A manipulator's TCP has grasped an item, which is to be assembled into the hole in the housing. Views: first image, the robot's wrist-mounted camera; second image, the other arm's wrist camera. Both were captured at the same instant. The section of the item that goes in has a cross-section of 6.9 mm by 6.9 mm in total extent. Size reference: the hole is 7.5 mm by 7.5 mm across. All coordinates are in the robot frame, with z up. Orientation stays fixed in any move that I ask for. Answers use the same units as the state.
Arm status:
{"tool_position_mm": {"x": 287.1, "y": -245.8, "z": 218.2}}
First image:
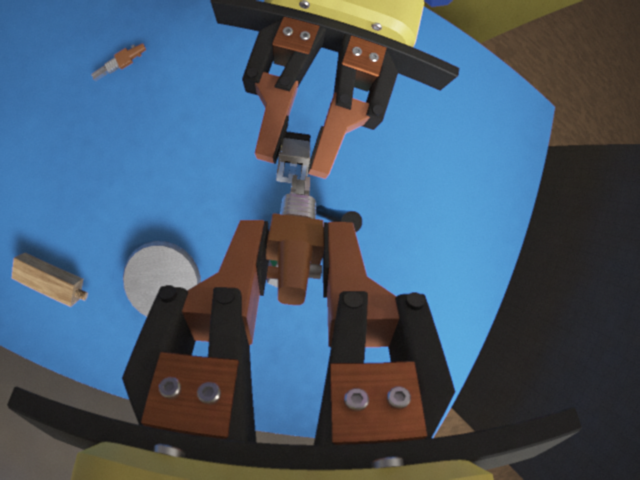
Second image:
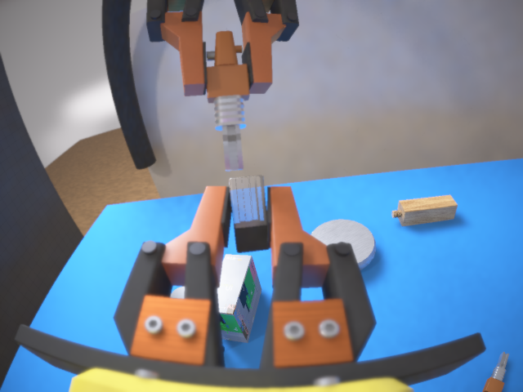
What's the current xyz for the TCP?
{"x": 287.1, "y": -245.8, "z": 218.2}

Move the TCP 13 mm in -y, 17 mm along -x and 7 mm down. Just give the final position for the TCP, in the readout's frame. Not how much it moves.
{"x": 270.1, "y": -258.8, "z": 211.2}
